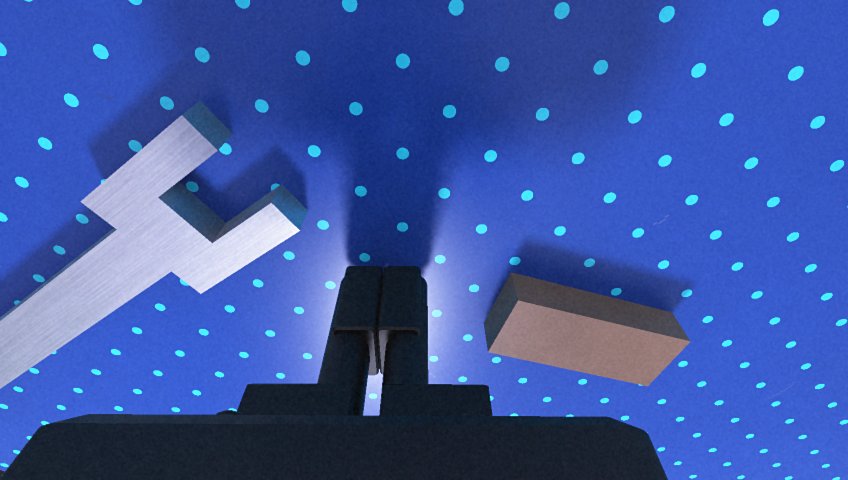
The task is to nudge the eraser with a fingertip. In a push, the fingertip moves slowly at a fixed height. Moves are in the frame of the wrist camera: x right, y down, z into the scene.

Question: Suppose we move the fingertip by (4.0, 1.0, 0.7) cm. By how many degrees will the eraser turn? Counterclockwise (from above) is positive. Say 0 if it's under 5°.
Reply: 0
